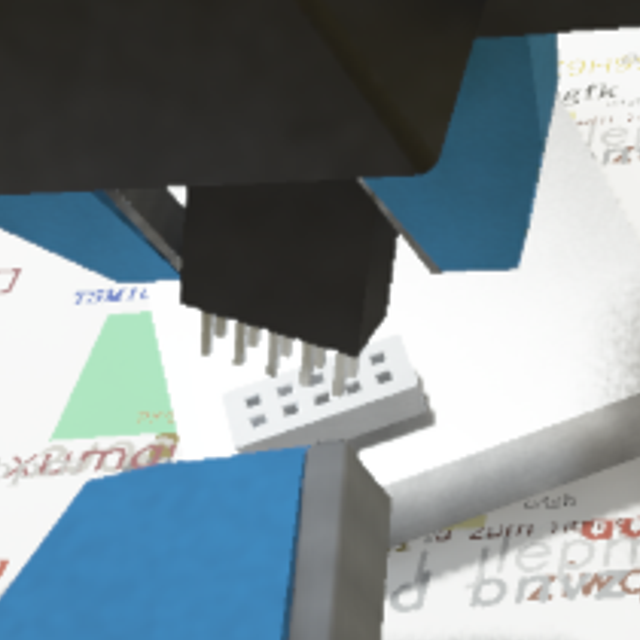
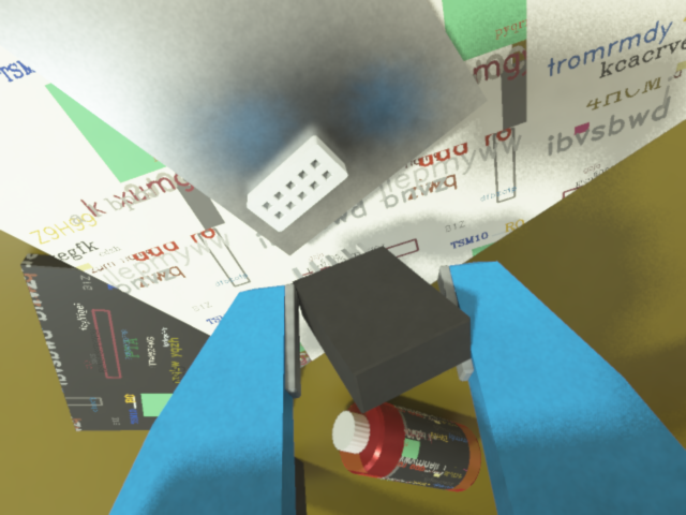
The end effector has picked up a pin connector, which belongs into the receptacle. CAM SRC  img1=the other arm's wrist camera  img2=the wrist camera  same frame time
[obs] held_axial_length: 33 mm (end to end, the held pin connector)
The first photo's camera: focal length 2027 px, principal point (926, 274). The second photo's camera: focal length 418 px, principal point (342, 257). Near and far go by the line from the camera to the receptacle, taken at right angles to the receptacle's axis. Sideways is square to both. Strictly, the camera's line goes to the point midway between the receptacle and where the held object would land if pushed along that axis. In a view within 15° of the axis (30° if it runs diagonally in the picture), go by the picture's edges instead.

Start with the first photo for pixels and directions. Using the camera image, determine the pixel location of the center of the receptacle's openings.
(319, 388)
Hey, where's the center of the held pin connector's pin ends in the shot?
(279, 364)
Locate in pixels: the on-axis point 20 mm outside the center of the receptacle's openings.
(264, 249)
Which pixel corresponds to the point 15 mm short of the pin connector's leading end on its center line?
(291, 243)
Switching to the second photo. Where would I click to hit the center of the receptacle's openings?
(296, 191)
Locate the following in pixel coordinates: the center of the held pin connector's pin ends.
(328, 264)
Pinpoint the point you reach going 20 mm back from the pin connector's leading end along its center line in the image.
(375, 318)
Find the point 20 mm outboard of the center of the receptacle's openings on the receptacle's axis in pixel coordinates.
(302, 252)
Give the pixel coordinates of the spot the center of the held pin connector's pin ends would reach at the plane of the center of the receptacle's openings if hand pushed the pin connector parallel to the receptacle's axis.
(322, 225)
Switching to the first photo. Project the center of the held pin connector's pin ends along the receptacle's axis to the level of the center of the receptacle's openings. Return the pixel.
(316, 455)
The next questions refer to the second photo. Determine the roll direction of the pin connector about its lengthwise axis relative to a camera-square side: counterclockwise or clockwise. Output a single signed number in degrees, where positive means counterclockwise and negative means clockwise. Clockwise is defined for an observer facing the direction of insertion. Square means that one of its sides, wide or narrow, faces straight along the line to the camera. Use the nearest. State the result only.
-24
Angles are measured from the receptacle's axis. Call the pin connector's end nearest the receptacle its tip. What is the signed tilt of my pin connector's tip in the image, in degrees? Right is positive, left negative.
-17°
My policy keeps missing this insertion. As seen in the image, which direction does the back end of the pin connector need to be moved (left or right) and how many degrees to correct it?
Left, 17 degrees
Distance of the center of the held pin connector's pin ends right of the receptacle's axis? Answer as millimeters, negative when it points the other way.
+5
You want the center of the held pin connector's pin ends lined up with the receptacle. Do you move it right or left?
left
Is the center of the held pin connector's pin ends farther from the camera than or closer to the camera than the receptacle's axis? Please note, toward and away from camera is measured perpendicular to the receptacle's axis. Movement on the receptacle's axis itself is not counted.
farther
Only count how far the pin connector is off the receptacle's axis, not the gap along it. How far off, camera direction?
10 mm too far from the camera.
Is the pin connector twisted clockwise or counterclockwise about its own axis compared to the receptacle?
clockwise
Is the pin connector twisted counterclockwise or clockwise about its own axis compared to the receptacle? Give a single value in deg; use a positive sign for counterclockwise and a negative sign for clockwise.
-33
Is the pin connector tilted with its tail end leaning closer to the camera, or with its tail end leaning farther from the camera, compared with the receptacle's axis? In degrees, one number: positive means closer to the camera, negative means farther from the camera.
+12
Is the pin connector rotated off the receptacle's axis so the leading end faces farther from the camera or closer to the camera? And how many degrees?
12° farther
